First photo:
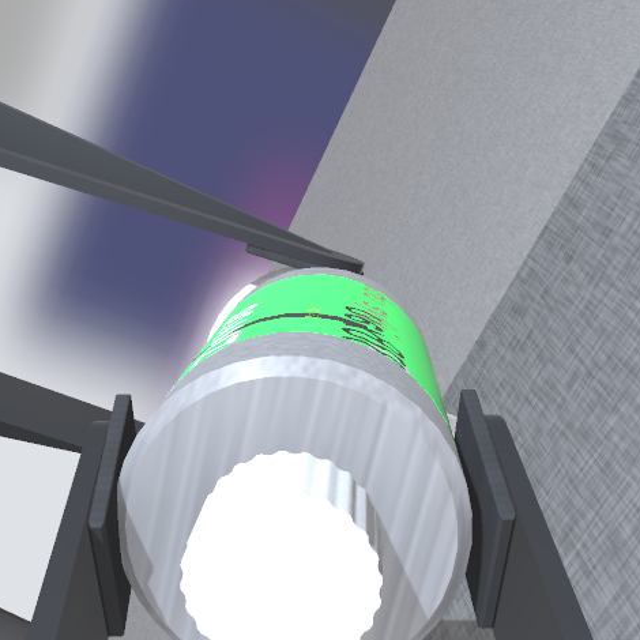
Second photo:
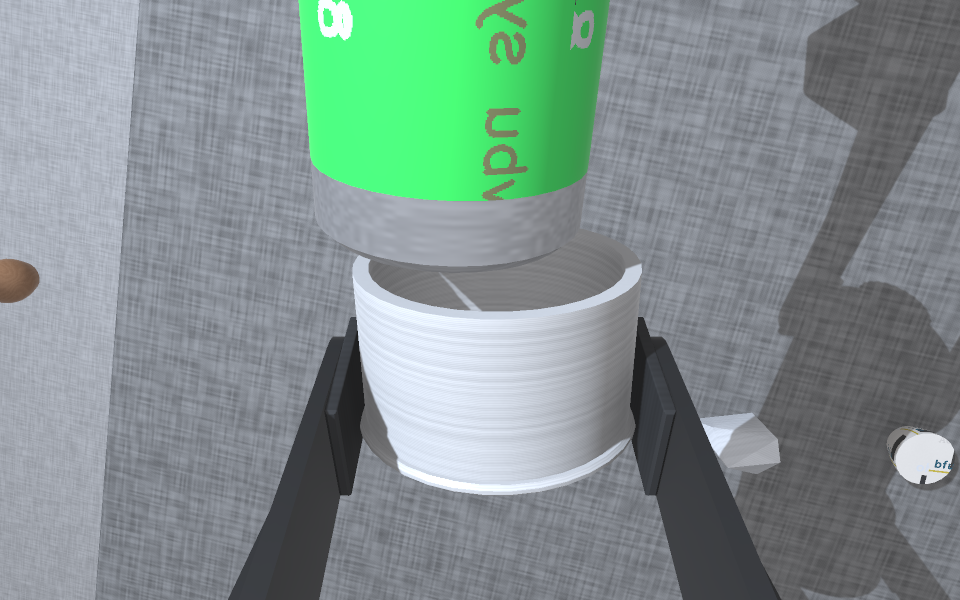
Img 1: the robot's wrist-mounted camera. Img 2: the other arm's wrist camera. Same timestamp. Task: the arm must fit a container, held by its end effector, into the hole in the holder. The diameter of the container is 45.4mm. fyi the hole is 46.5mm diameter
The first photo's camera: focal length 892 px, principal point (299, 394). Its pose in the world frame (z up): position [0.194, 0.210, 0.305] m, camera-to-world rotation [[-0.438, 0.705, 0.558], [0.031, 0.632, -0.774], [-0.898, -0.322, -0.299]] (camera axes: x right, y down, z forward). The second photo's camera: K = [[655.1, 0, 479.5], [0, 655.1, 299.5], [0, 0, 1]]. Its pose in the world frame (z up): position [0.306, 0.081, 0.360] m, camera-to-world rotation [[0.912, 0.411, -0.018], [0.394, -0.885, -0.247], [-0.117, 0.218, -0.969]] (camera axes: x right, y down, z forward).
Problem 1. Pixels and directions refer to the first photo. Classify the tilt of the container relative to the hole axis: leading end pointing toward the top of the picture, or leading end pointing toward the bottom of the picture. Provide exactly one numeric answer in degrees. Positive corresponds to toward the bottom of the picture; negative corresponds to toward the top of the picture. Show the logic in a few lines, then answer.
Leading end at (320, 374)
50 mm back along its center line: (304, 456)
If it were straight, that would be at (338, 446)
The difference has a component of 10.4 px toward the bottom of the picture
At about 6.15 px/mm, that's 10.4 / 6.15 = 1.7 mm
Its rear end leans asin(1.7 / 50) = 2° that way, so its leading end points toward the top of the picture
So: -2
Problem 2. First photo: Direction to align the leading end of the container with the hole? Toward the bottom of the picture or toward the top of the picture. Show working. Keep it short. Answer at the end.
Leading end at (320, 374), hole at (317, 404)
Gap along the axis ≈ 8.1 mm
Pushed straight in, it lands at (318, 366)
Its miss has a component of 38.0 px toward the top of the picture
Scale that way ≈ 4.44 px/mm
Offset = 38.0 / 4.44 = 8.6 mm
So: Down
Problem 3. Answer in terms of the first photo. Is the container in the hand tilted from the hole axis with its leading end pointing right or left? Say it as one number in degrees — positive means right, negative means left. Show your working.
Leading end at (320, 374)
50 mm back along its center line: (304, 456)
If it were straight, that would be at (338, 446)
The difference has a component of 33.3 px left
At about 6.44 px/mm, that's 33.3 / 6.44 = 5.2 mm
Its rear end leans asin(5.2 / 50) = 6° that way, so its leading end points right
So: 6
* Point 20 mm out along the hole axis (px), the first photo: (322, 429)
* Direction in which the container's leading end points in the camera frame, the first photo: [0.07, -0.28, 0.96]
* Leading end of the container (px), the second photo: (449, 220)
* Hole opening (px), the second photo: (496, 259)
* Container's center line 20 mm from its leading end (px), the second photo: (452, 104)
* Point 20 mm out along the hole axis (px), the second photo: (495, 149)
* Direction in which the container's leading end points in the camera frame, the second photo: [-0.05, 0.88, 0.47]
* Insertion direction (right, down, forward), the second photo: [0.01, 0.92, 0.39]
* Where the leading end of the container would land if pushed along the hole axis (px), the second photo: (450, 264)
